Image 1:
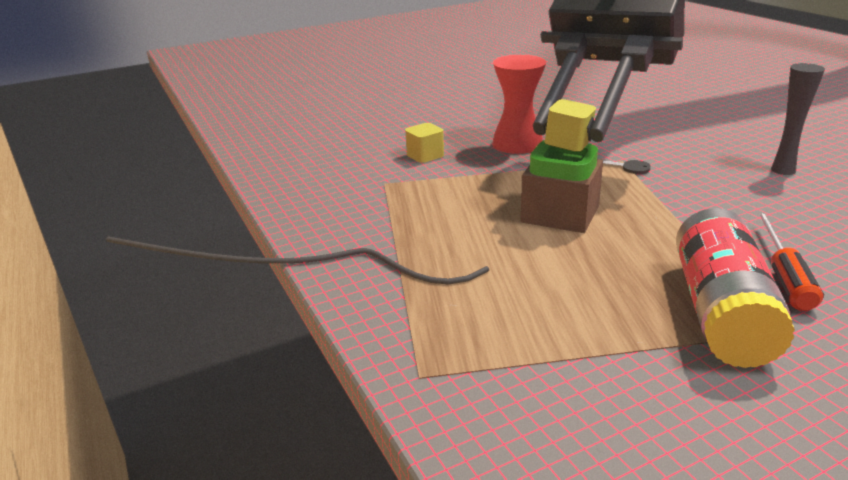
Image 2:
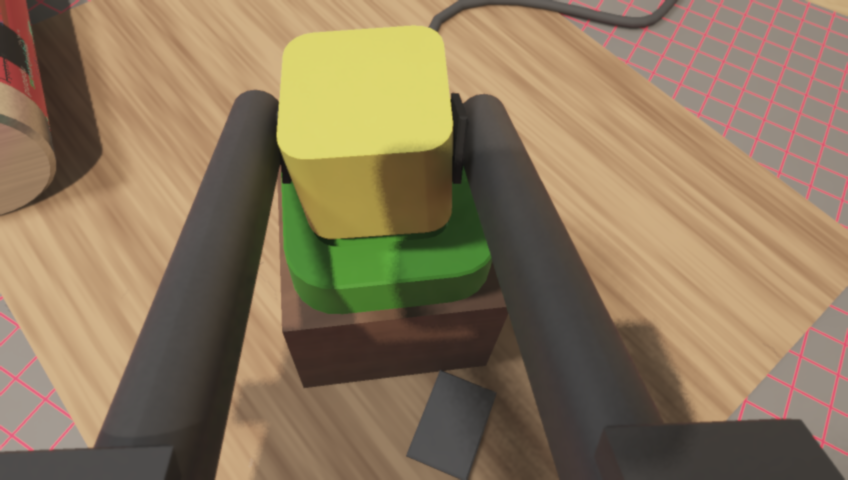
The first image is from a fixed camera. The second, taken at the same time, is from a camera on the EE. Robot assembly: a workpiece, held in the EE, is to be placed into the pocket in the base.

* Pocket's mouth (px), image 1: (565, 152)
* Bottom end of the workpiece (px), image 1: (567, 141)
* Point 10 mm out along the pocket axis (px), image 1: (566, 141)
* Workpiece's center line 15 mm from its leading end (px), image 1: (570, 124)
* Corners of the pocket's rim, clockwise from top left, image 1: (552, 143), (590, 147), (580, 162), (541, 157)
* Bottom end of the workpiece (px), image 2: (378, 175)
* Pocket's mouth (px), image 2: (377, 185)
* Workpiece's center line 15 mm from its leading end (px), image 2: (372, 135)
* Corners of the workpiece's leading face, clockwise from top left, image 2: (311, 126), (442, 117), (454, 230), (307, 240)
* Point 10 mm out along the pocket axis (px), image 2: (376, 161)
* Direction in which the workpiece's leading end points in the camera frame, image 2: [0.03, 0.49, 0.87]
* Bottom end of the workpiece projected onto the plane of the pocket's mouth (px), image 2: (379, 197)
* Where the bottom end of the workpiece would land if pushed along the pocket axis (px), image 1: (566, 151)
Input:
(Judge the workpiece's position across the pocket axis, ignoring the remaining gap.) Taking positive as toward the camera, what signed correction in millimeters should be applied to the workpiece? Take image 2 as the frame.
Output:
-3.7 mm
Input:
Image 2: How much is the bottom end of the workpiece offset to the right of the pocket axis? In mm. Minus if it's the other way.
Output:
0.4
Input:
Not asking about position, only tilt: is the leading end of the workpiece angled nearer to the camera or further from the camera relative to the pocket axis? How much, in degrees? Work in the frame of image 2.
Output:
1° further
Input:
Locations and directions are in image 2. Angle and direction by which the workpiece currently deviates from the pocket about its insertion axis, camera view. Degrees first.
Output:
5° clockwise
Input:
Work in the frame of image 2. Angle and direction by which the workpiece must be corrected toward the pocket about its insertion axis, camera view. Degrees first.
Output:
5° counterclockwise
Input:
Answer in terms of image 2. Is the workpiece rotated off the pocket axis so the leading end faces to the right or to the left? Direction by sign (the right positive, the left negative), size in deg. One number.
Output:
5
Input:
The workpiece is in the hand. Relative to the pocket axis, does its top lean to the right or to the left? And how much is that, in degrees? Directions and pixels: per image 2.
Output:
5° left
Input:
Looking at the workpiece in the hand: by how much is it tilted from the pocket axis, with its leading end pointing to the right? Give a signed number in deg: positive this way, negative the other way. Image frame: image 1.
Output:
-5
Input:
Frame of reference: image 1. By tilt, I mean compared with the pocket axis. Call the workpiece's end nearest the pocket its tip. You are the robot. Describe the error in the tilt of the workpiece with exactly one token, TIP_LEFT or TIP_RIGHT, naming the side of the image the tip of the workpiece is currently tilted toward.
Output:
TIP_LEFT
